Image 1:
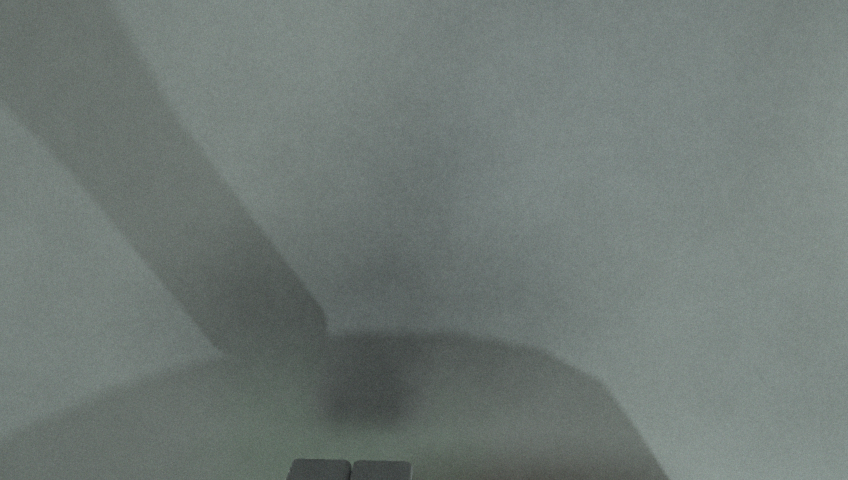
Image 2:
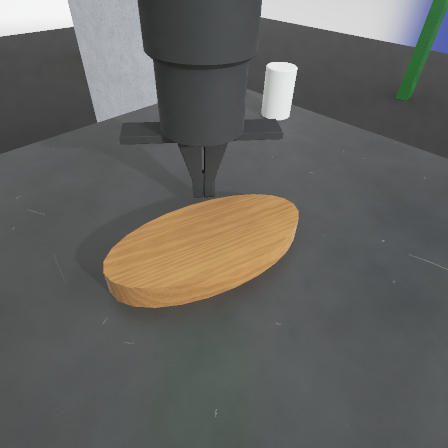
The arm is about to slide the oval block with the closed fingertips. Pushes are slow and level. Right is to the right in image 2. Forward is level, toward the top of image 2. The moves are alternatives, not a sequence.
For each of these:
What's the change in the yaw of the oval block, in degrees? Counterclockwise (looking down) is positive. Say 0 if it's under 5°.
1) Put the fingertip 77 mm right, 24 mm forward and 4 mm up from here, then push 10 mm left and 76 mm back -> -21
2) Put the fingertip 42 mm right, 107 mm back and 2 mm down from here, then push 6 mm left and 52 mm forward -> 23
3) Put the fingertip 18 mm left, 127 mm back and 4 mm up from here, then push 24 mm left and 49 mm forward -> -22
